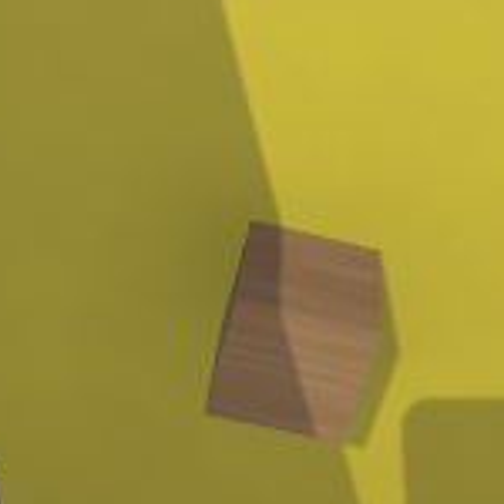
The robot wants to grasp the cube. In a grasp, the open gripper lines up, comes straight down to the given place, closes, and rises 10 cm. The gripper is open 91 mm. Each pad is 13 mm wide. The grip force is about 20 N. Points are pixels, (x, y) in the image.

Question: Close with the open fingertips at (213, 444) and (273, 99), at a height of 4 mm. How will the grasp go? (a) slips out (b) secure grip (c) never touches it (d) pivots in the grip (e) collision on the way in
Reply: b
